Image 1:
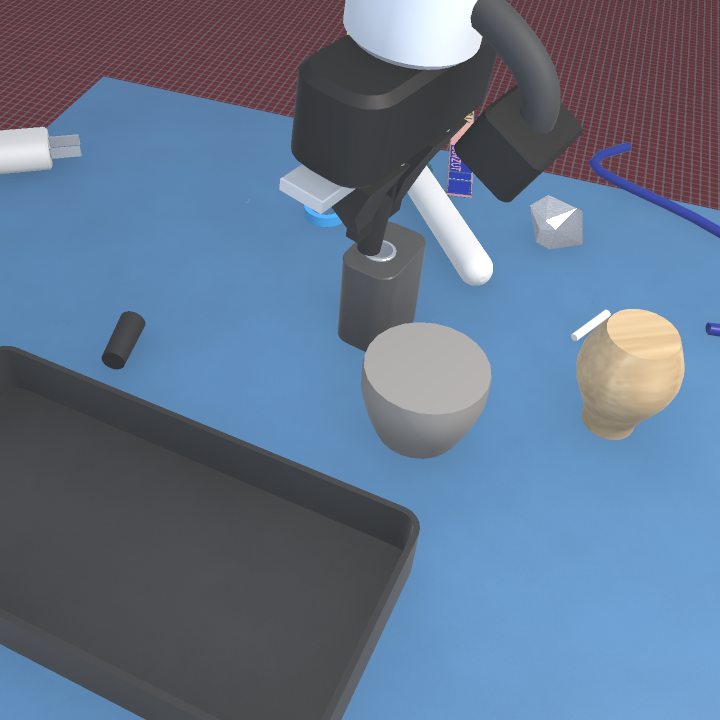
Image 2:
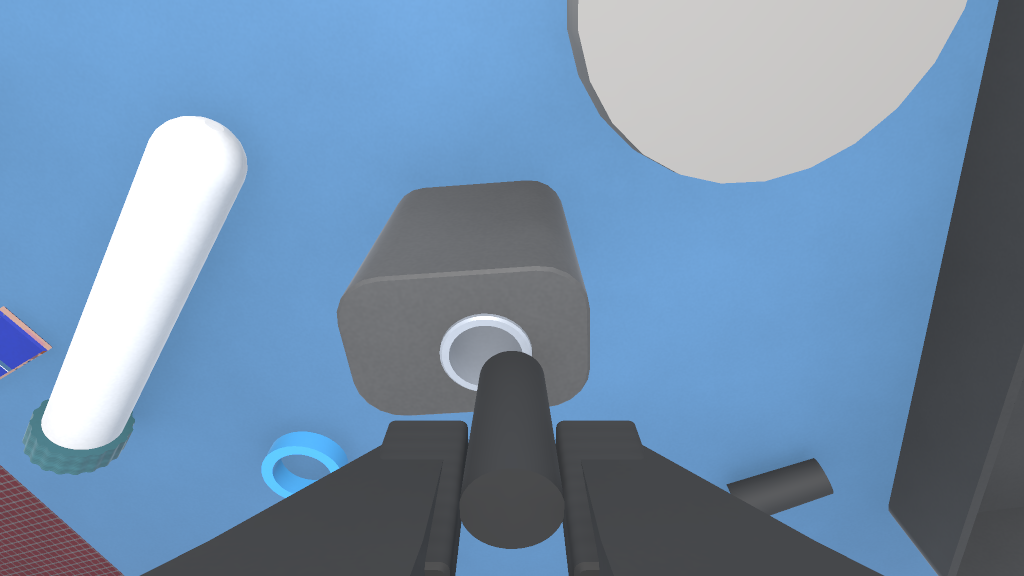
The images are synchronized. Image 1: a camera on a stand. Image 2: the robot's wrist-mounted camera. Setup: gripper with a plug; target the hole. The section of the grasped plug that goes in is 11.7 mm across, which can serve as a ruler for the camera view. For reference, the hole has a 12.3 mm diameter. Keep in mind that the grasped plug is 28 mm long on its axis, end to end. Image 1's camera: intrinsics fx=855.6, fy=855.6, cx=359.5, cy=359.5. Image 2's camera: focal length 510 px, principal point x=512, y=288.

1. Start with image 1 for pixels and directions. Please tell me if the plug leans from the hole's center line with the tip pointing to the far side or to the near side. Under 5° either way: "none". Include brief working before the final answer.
If it were straight, the plug would be seen about 52° from end-on
It's seen about 50° from end-on
Its tail end leans 52 - 50 = 2° to the near side, so its tip points to the far side
So: none
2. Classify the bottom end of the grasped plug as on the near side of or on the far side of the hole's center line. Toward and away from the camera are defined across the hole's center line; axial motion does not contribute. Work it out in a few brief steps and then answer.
Image 1: tip at x=368, y=248, hole at x=379, y=249
Image 2: tip at x=511, y=379, hole at x=485, y=357
Let g be the gap along the axis, d the offset away from image 1's camera, and s the offset to the right in image 1
s ≈ -5.1 mm
In image 1 it looks 0.1 mm out along the axis: 0.79 g + 0.61 d = 0.1
In image 2 it looks 4.6 mm across the axis (right is positive): -0.81 d - 0.59 s = 4.6
Solving: g = 1.6 mm, d = -2.0 mm
So: Near side
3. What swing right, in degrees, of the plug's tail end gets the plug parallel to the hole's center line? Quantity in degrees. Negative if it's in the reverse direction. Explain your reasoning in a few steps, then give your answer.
Tip at x=368, y=248
20 mm back along its center line: x=375, y=214
If it were straight, that would be at x=372, y=212
The difference has a component of 3.7 px right
At about 2.26 px/mm, that's 3.7 / 2.26 = 1.6 mm
Its tail end leans asin(1.6 / 20) = 5° that way, so its tip points left
So: -5
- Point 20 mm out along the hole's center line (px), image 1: x=383, y=213
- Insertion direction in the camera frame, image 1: [-0.07, 0.70, 0.71]
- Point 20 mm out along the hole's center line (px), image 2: x=479, y=446
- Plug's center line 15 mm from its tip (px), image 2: x=511, y=438
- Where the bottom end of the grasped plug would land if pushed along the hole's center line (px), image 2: x=511, y=373
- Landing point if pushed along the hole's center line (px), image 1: x=368, y=250
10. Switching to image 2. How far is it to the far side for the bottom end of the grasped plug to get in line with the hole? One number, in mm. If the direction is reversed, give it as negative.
-3.2
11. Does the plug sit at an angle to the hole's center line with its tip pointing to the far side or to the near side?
Far side
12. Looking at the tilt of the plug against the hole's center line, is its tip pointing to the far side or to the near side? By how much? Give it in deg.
5° to the far side
